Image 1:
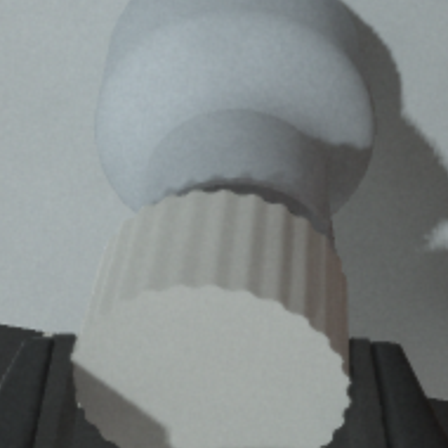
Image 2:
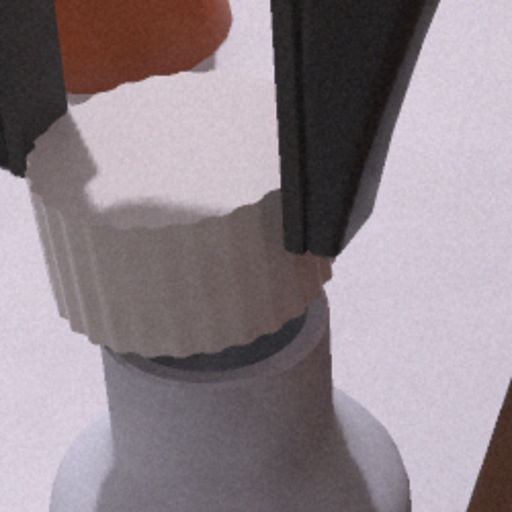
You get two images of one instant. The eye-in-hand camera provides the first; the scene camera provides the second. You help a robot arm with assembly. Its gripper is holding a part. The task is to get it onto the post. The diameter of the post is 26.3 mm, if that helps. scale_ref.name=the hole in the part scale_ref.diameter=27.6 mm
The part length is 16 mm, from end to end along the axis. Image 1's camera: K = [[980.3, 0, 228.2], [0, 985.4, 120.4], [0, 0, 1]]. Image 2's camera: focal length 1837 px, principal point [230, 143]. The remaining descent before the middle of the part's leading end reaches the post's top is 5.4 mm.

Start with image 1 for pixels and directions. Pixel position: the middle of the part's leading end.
[221, 290]
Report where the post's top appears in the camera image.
[236, 260]
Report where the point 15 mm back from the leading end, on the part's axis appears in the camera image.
[210, 380]
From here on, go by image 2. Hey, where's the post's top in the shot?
[213, 309]
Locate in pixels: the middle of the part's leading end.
[194, 268]
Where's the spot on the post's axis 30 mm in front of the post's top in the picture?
[193, 84]
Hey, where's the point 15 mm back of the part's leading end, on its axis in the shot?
[173, 155]
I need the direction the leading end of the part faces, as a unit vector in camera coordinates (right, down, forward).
[0.14, 0.85, 0.51]
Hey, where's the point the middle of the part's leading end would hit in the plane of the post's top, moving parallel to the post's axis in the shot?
[197, 306]
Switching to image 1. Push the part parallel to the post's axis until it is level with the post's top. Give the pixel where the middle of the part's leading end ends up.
[222, 261]
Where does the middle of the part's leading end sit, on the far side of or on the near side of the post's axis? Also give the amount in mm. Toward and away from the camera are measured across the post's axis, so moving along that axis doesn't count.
far side, 0.2 mm
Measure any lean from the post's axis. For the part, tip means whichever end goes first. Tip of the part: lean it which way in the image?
Left
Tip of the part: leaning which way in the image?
Right
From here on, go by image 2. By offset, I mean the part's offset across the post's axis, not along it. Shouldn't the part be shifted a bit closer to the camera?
Yes
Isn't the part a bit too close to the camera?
No
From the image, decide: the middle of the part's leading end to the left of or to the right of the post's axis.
left
